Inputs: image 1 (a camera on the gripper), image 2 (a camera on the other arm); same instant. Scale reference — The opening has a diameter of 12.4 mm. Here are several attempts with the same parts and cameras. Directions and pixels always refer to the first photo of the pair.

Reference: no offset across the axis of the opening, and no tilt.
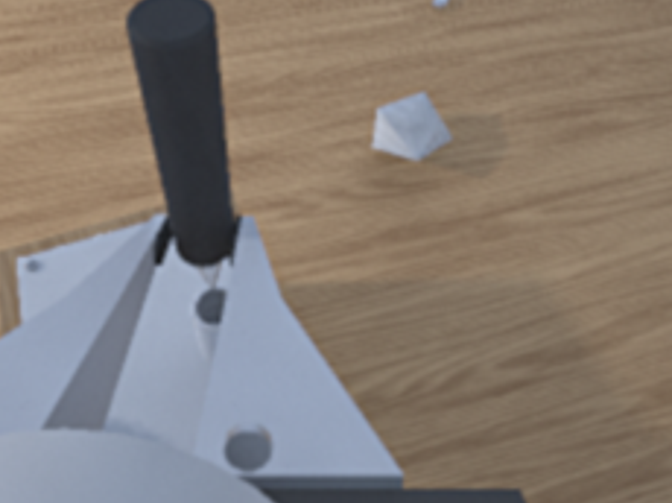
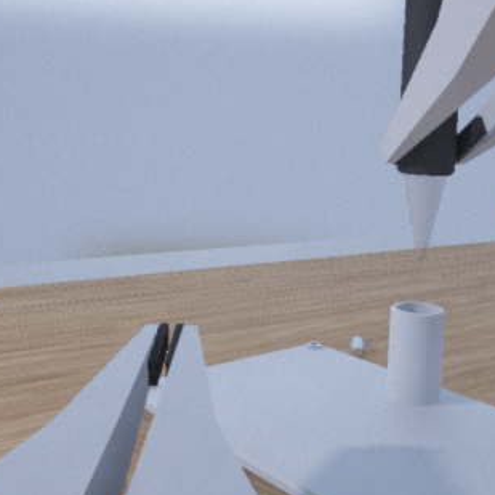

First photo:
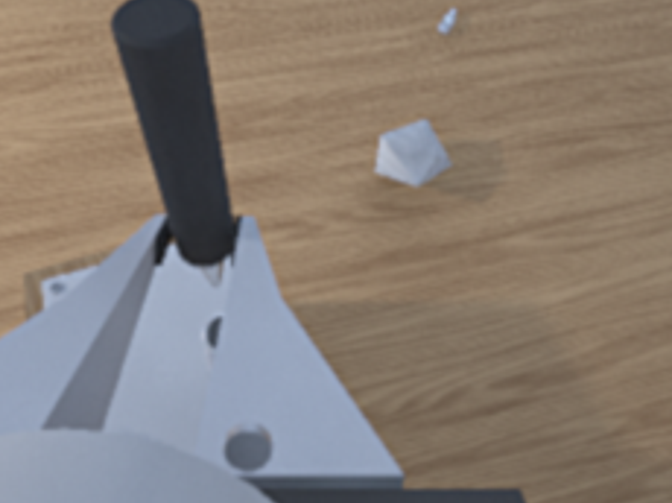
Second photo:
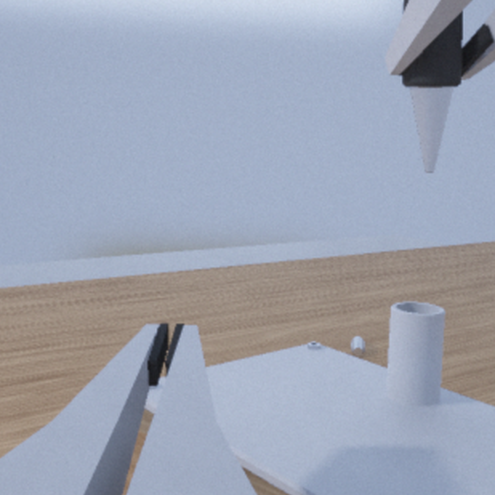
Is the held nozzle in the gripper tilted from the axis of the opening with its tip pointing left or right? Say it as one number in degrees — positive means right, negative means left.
2

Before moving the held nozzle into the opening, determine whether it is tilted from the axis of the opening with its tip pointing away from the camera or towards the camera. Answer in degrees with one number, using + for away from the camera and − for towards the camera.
-1

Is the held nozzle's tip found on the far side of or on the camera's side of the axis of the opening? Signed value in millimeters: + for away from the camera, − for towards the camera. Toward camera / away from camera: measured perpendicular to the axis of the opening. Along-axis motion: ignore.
-1.9
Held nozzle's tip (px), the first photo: (216, 284)
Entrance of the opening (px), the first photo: (224, 332)
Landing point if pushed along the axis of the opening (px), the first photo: (223, 338)

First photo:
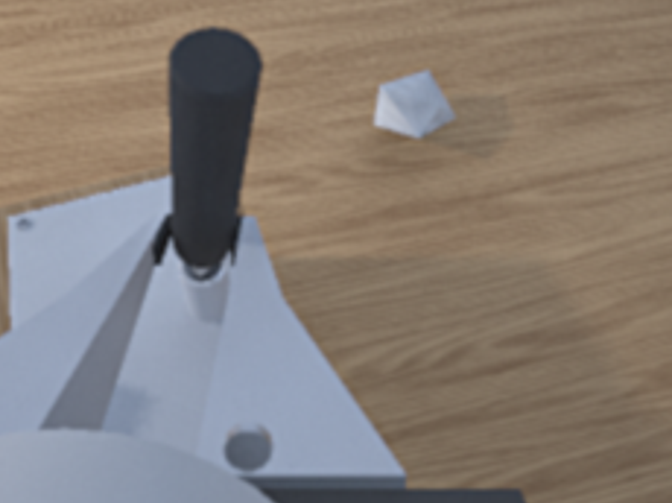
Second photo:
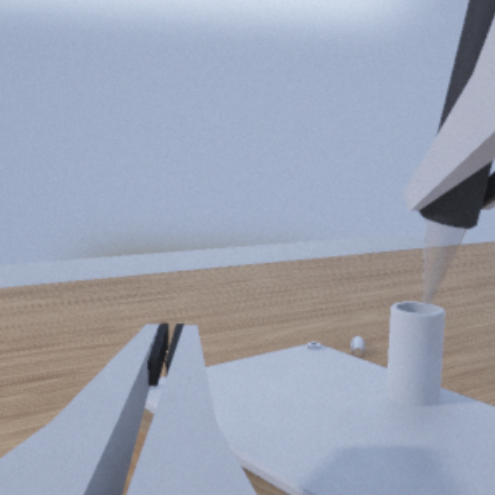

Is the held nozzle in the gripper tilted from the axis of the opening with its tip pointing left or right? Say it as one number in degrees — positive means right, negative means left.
-5

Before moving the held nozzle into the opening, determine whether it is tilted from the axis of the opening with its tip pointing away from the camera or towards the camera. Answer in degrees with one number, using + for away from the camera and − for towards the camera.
9

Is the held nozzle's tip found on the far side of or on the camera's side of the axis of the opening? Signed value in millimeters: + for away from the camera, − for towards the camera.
-4.2
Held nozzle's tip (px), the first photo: (200, 272)
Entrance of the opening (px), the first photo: (203, 262)
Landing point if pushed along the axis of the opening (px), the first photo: (201, 276)

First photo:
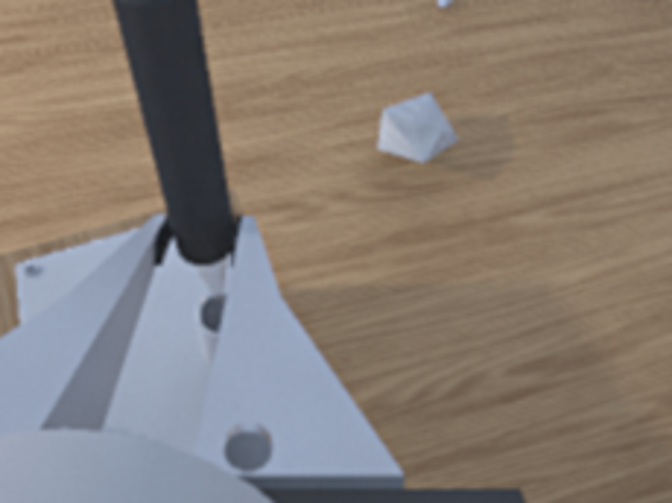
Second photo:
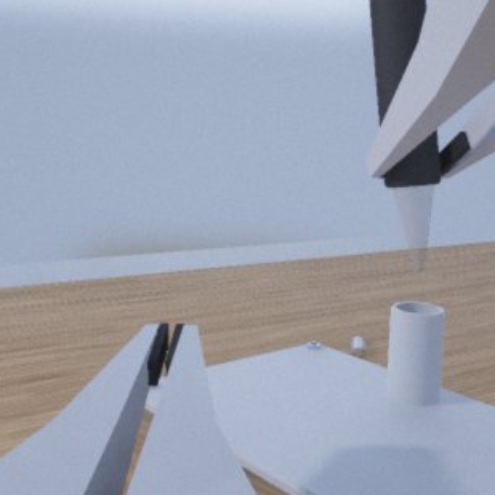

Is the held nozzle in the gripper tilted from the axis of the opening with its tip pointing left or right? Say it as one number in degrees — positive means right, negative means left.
2

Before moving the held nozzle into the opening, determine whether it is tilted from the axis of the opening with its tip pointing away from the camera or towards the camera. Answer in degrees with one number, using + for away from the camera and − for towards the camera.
-9

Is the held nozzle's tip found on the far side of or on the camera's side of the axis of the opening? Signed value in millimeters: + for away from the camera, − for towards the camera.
0.0
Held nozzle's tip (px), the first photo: (217, 296)
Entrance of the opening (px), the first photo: (220, 313)
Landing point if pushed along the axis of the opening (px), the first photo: (220, 313)

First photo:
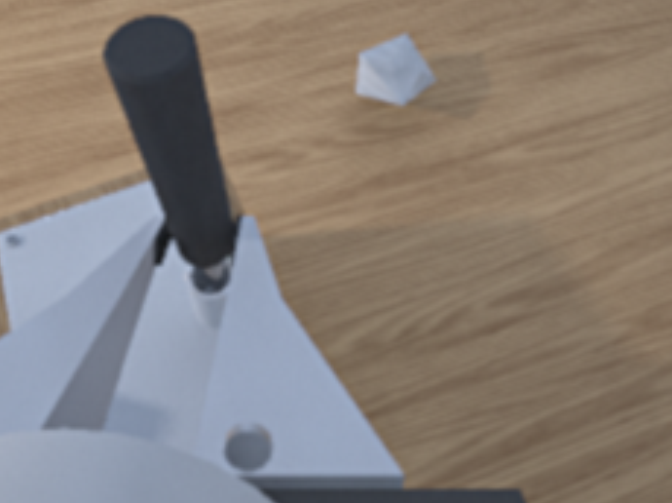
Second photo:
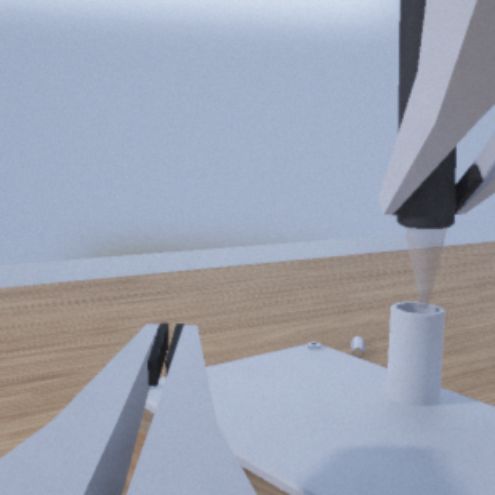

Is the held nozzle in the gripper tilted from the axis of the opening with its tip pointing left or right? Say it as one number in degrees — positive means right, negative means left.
3

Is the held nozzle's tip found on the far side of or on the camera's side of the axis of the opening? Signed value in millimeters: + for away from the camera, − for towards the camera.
-0.9
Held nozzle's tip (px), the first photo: (217, 275)
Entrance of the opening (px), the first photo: (211, 274)
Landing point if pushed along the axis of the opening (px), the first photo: (217, 276)
